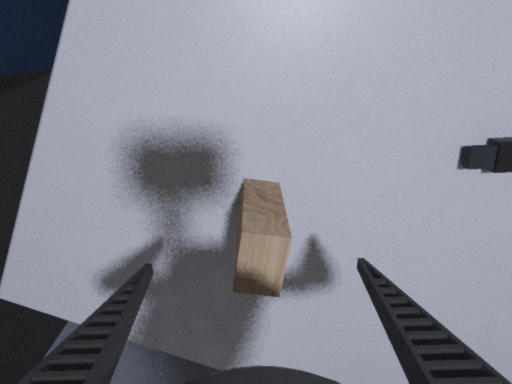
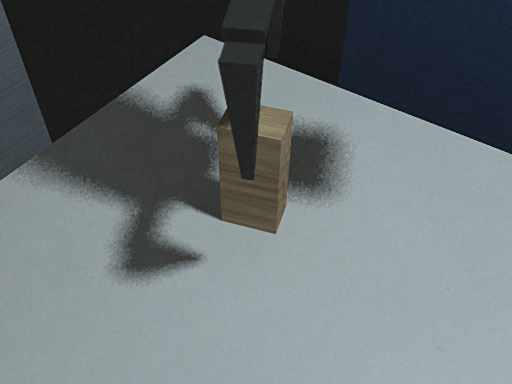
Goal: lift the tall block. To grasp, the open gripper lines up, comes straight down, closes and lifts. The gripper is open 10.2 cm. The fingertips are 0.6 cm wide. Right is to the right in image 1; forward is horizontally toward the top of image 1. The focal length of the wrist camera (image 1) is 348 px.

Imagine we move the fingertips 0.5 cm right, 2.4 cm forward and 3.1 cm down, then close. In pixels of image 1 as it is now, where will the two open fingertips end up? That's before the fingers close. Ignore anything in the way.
(171, 200) and (354, 196)

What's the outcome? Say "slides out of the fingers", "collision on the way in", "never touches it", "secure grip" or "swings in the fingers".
never touches it

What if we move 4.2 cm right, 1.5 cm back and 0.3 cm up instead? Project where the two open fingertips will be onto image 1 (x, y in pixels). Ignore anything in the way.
(238, 296) and (438, 291)

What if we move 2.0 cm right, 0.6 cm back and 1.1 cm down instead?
(197, 265) and (388, 260)

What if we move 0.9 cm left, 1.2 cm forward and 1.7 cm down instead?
(142, 231) and (334, 226)

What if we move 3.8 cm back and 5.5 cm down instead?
(180, 269) and (328, 265)

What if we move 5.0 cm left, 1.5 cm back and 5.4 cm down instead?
(100, 241) and (255, 237)

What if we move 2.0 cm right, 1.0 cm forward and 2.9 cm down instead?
(199, 223) and (379, 219)
